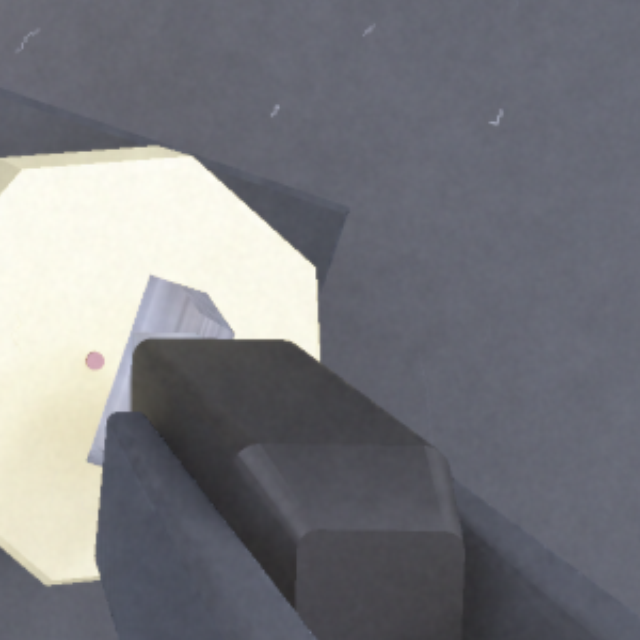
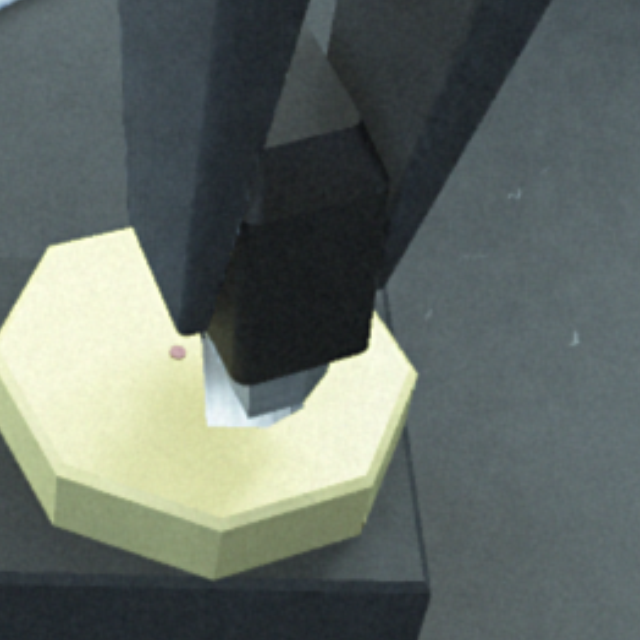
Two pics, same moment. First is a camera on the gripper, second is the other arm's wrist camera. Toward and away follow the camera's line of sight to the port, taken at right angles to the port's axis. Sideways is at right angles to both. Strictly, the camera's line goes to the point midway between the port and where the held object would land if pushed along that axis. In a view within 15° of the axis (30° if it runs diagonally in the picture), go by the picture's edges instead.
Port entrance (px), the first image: [165, 383]
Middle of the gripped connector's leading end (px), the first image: [181, 432]
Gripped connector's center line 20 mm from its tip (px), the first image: [262, 525]
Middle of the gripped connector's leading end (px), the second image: [257, 336]
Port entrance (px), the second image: [250, 357]
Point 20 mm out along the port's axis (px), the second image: [272, 228]
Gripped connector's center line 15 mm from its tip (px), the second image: [262, 244]
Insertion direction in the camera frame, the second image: [-0.21, 0.55, 0.81]
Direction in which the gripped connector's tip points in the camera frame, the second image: [-0.13, 0.49, 0.86]
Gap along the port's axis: 6.6 mm
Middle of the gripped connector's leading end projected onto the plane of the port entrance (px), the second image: [250, 377]
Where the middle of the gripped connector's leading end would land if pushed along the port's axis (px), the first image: [154, 410]
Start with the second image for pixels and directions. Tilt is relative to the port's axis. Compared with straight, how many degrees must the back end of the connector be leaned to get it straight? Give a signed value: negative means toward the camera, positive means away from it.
+5°
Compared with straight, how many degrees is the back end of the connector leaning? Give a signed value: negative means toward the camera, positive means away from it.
-5°
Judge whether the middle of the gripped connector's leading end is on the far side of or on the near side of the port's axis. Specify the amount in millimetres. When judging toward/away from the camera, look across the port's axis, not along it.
3.2 mm to the near side
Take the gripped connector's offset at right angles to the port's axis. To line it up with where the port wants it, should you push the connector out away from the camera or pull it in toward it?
Push out
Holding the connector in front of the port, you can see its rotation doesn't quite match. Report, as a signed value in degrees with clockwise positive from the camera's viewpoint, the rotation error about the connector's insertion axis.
-19 degrees
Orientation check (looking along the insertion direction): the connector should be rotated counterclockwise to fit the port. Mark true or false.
False
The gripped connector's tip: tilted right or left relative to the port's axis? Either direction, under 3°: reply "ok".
Right
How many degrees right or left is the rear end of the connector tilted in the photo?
4° left.
